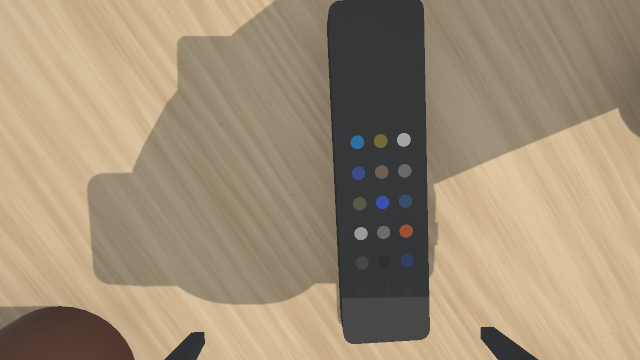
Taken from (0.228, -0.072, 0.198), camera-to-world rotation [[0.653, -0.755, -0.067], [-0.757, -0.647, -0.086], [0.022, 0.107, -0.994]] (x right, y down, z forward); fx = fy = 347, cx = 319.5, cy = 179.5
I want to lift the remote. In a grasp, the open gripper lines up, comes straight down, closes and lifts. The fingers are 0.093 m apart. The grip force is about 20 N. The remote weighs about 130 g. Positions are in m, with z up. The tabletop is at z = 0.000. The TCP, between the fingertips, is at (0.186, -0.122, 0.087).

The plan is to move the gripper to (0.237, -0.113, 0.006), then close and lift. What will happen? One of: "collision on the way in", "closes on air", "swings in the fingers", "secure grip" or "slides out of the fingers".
secure grip

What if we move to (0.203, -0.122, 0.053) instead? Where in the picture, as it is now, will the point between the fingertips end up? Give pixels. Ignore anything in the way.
(362, 262)

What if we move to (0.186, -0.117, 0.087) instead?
(333, 326)
